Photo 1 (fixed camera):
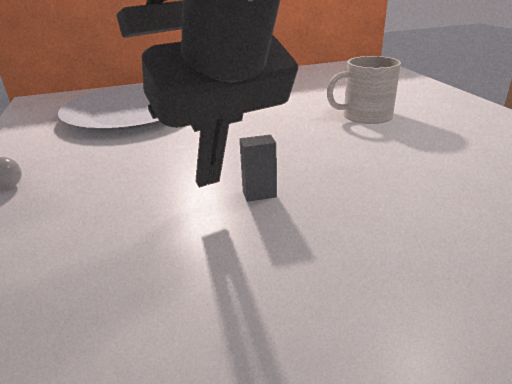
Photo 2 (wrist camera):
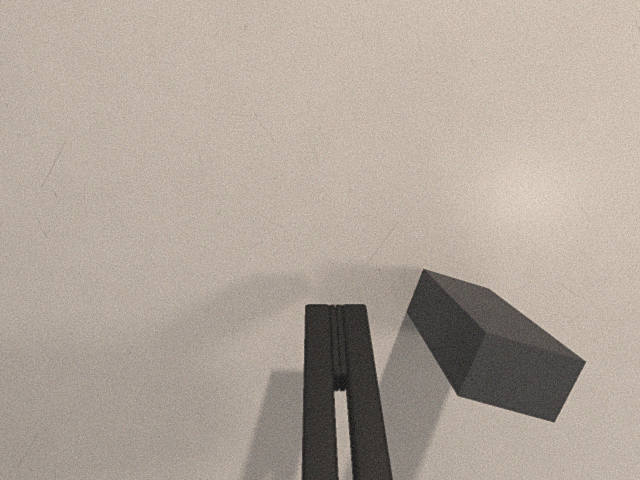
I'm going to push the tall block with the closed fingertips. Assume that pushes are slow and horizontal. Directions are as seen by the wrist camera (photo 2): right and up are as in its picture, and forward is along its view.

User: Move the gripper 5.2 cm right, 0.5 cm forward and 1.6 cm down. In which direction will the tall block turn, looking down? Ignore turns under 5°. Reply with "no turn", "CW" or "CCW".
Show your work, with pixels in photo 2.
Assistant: The push goes from (335, 312) to (457, 348).
In photo 2, it goes mostly right.
The center of mass is at (476, 331).
The push's line passes below the center of mass.
Pushing right, below the center of mass, turns it counterclockwise.
Answer: CCW
